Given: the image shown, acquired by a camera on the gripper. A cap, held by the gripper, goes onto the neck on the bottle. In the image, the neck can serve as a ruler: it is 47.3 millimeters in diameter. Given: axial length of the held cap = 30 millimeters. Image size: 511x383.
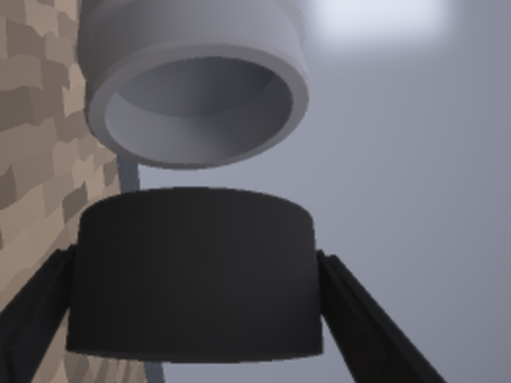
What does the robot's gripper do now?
Tilt the cap's back end 5.8° right, pivoting on its leading end. Move the cap 3.3 mm right and 23.1 mm to the near side. Then push it straight on.

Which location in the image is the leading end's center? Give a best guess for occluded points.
(196, 232)

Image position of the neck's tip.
(200, 119)

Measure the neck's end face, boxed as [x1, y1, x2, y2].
[88, 43, 308, 170]

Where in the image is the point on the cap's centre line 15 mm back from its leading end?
(195, 295)

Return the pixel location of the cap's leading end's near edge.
(189, 186)

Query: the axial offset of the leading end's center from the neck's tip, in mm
16.0

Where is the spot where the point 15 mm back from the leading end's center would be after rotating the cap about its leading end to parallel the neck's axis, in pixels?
(202, 294)

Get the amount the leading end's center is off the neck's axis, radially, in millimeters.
23.3
